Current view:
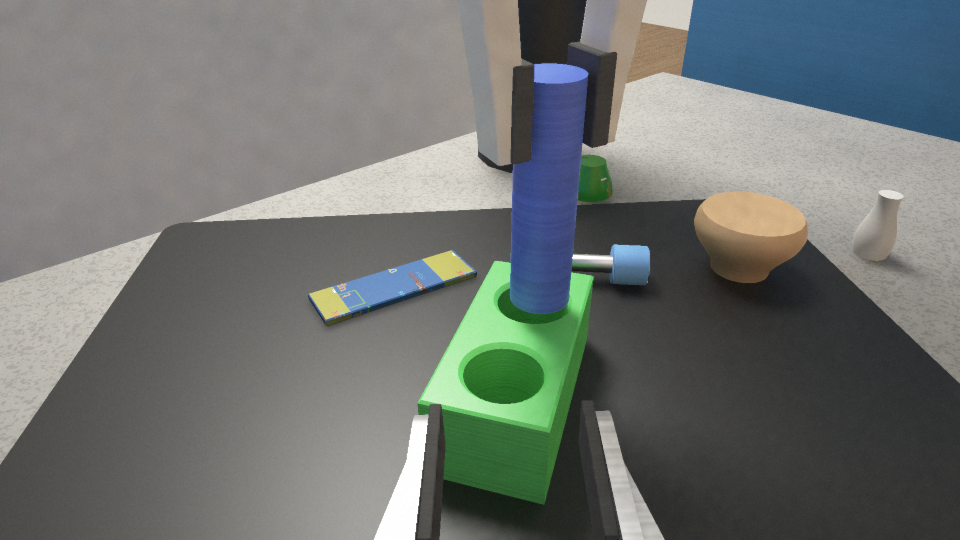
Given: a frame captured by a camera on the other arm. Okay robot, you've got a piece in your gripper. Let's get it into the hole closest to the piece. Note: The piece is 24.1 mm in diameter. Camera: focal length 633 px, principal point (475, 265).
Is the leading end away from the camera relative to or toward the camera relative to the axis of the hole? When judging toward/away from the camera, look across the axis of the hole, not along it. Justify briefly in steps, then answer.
Leading end at (539, 296), hole at (532, 299)
Gap along the axis ≈ 5.1 mm
Pushed straight in, it lands at (538, 306)
Its miss has a component of 6.3 px toward the camera
Scale that way ≈ 1.4 px/mm
Offset = 6.3 / 1.4 = 4.5 mm
Final answer: toward

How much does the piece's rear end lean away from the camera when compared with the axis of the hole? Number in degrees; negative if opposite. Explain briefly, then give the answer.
Leading end at (539, 296)
50 mm back along its center line: (545, 183)
If it were straight, that would be at (545, 183)
The difference has a component of 0.0 px away from the camera
At about 1.16 px/mm, that's 0.0 / 1.16 = 0.0 mm
Its rear end leans asin(0.0 / 50) = 0° that way
Final answer: 0

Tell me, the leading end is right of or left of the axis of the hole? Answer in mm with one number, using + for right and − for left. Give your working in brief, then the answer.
Leading end at (539, 296), hole at (532, 299)
Gap along the axis ≈ 5.1 mm
Pushed straight in, it lands at (538, 306)
Its miss has a component of 6.4 px right
Scale that way ≈ 2.42 px/mm
Offset = 6.4 / 2.42 = 2.6 mm
Final answer: 2.6

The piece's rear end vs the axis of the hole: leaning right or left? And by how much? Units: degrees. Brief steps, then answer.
Leading end at (539, 296)
50 mm back along its center line: (545, 183)
If it were straight, that would be at (545, 183)
The difference has a component of 0.0 px left
At about 2.75 px/mm, that's 0.0 / 2.75 = 0.0 mm
Its rear end leans asin(0.0 / 50) = 0° that way
Final answer: 0°
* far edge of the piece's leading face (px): (540, 280)
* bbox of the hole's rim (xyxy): [497, 280, 568, 321]
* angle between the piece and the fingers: 0°
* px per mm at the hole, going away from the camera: 1.4
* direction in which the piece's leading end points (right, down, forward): [0.01, 0.85, 0.53]
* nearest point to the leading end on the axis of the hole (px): (533, 289)
